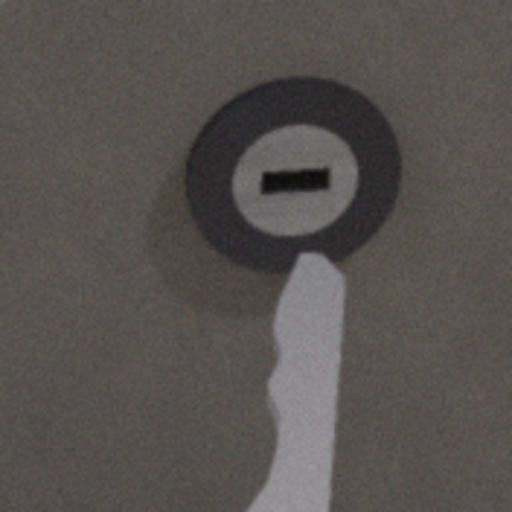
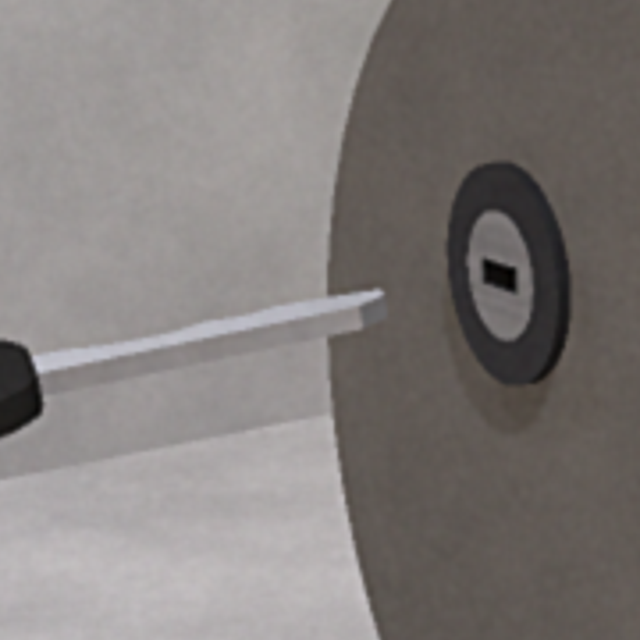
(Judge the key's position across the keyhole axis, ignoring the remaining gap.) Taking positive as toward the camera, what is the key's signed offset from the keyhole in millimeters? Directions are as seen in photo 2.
-0.7 mm
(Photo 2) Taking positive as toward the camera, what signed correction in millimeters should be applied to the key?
+0.7 mm
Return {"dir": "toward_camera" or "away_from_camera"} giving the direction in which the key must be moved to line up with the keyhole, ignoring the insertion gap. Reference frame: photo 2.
{"dir": "toward_camera"}
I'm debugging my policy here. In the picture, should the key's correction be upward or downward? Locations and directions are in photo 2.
Upward
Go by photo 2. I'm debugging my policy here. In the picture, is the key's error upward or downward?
Downward
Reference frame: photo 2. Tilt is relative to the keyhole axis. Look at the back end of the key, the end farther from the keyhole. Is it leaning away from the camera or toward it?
Away
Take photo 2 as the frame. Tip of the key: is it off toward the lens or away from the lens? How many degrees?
Toward the lens, 14°
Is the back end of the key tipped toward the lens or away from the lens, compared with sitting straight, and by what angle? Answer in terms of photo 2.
Away from the lens, 14°
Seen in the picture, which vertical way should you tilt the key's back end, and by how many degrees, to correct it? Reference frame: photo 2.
Up, 3°
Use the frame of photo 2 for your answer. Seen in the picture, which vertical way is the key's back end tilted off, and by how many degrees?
Down, 3°
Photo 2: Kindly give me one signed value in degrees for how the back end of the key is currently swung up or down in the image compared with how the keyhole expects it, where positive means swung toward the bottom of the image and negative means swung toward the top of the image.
+3°
